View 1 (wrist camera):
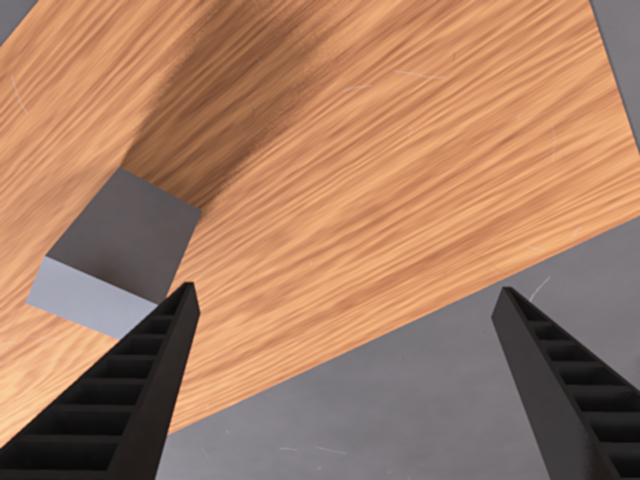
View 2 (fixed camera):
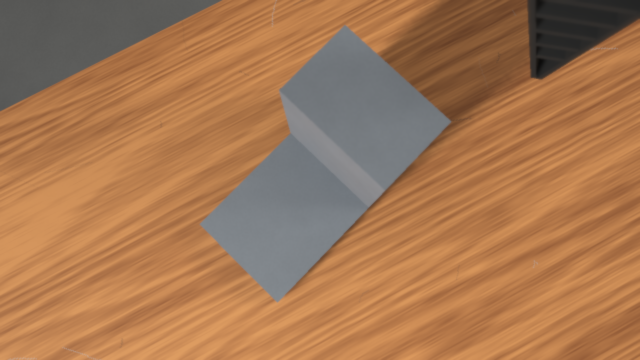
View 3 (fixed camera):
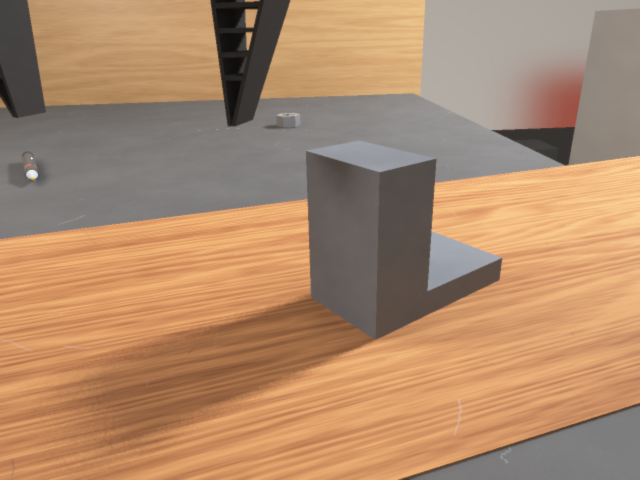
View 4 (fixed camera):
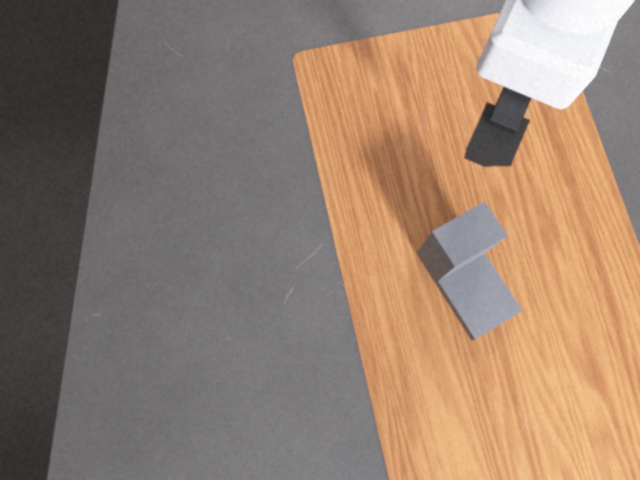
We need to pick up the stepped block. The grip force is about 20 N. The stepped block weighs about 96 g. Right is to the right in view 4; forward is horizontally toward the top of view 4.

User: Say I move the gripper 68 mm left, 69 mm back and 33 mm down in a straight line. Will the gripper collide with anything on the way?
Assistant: No.
